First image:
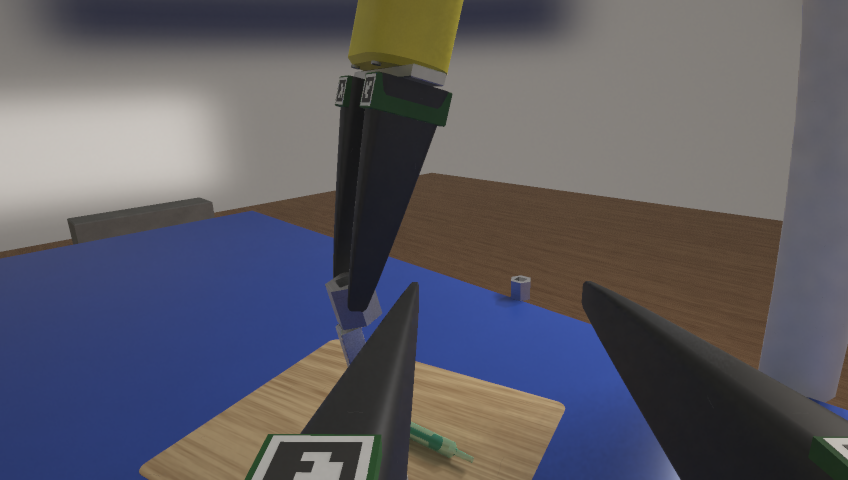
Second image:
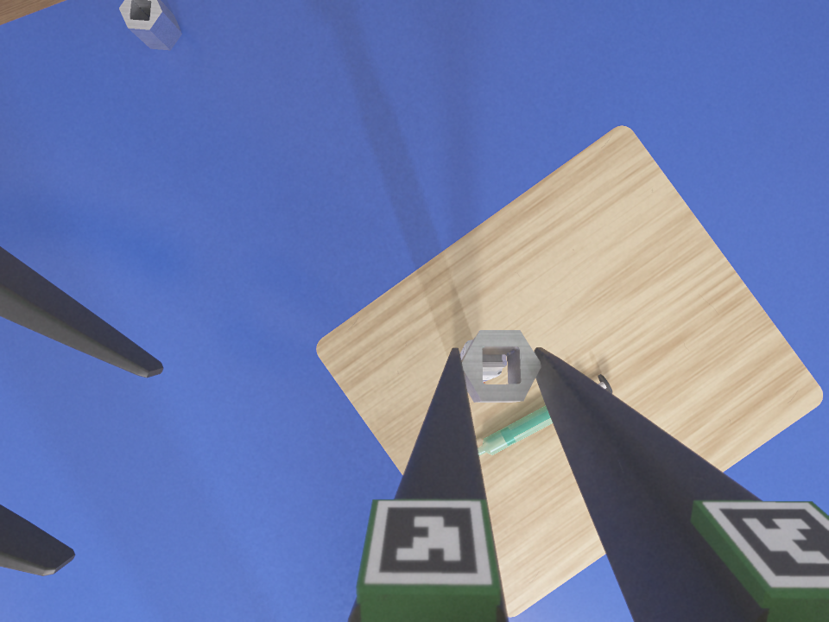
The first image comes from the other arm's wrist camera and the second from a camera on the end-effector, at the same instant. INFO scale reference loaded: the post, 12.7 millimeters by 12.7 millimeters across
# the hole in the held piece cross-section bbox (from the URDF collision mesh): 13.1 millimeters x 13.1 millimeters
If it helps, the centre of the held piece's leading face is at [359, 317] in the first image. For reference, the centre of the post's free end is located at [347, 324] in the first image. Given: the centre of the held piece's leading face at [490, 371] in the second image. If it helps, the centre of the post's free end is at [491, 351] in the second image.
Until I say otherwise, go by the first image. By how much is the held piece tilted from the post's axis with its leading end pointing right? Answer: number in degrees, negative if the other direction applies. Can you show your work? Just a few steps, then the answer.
Leading end at [359, 317]
20 mm back along its center line: [350, 287]
If it were straight, that would be at [351, 288]
The difference has a component of 1.0 px left
At about 1.75 px/mm, that's 1.0 / 1.75 = 0.6 mm
Its tail end leans asin(0.6 / 20) = 2° that way, so its leading end points right
=> 2

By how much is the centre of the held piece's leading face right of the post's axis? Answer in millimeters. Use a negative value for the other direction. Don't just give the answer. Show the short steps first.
Leading end at [359, 317], post at [347, 324]
Gap along the axis ≈ 1.1 mm
Pushed straight on, it lands at [360, 319]
Its miss has a component of 13.9 px right
Scale that way ≈ 1.72 px/mm
Offset = 13.9 / 1.72 = 8.1 mm
=> 8.1

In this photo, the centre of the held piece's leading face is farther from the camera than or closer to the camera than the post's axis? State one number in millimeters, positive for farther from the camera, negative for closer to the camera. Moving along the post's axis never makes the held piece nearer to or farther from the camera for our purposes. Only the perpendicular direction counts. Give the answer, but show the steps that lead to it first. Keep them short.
Leading end at [359, 317], post at [347, 324]
Gap along the axis ≈ 1.1 mm
Pushed straight on, it lands at [360, 319]
Its miss has a component of 0.8 px farther from the camera
Scale that way ≈ 0.81 px/mm
Offset = 0.8 / 0.81 = 1.0 mm
=> 1.0

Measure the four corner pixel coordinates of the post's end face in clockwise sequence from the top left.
[336, 323], [352, 317], [358, 324], [341, 331]

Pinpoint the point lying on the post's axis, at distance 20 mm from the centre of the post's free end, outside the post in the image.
[338, 294]

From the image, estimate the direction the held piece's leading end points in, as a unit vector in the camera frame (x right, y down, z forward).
[0.23, 0.91, 0.34]

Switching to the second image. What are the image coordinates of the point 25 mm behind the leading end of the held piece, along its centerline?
[501, 365]

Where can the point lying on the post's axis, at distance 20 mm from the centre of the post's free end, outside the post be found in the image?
[497, 345]

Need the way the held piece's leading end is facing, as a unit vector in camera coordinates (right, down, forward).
[0.00, 0.21, 0.98]

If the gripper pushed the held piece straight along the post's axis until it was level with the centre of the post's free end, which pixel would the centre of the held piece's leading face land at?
[490, 371]
